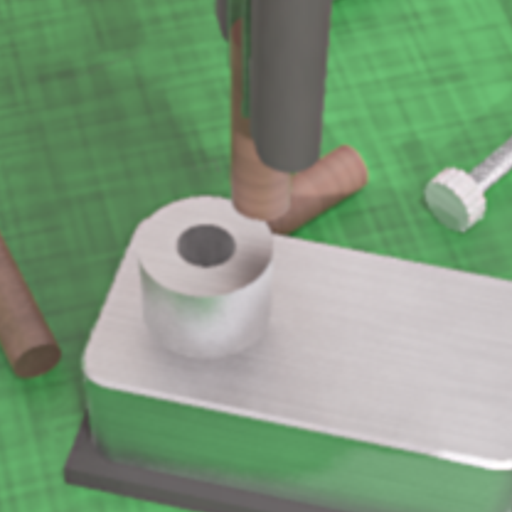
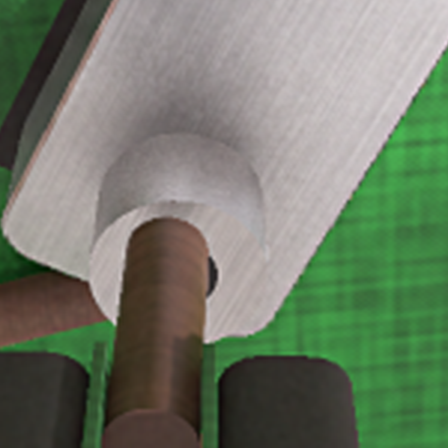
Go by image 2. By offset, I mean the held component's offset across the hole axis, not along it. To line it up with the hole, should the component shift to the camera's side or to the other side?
the other side
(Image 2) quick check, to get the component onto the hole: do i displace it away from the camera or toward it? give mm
away from the camera, 9.1 mm
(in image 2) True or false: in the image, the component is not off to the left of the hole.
False
